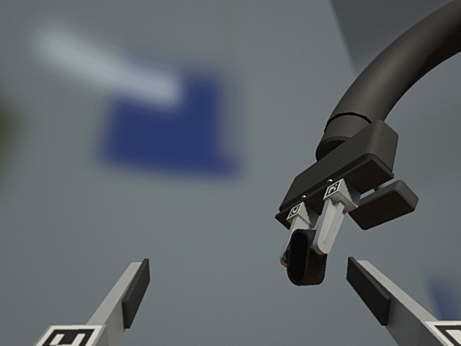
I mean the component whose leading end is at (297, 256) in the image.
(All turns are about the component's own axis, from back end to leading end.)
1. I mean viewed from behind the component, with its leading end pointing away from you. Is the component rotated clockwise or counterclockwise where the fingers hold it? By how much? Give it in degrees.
30 degrees counterclockwise
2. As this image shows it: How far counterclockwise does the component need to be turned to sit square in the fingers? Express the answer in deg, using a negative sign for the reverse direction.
30
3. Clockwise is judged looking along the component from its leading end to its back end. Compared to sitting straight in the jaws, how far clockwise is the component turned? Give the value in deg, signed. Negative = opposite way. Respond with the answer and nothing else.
30
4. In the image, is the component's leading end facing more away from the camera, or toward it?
Toward
